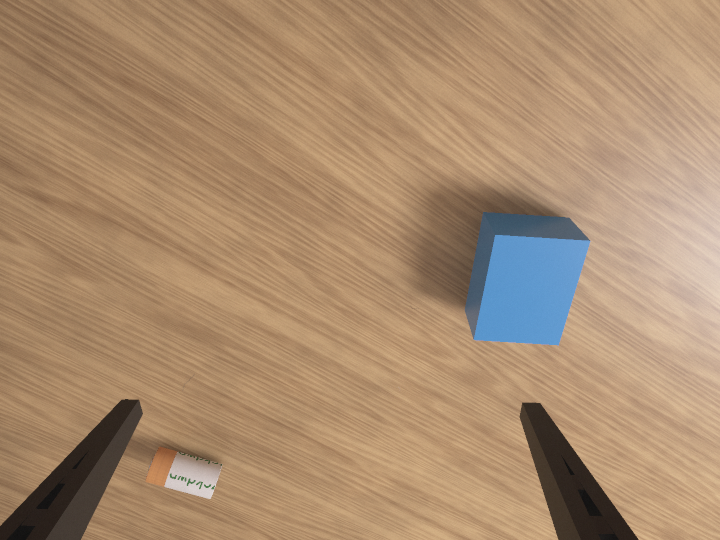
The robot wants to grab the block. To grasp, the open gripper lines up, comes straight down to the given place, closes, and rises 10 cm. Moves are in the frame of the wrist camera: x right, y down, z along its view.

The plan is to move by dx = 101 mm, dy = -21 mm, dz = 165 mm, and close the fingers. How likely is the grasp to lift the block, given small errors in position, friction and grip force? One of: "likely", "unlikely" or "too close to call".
likely

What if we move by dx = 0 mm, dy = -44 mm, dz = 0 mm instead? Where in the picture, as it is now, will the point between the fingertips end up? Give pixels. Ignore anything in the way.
[329, 225]

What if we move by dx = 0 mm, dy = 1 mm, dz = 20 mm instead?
[334, 392]

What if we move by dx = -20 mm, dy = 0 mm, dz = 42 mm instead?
[274, 373]
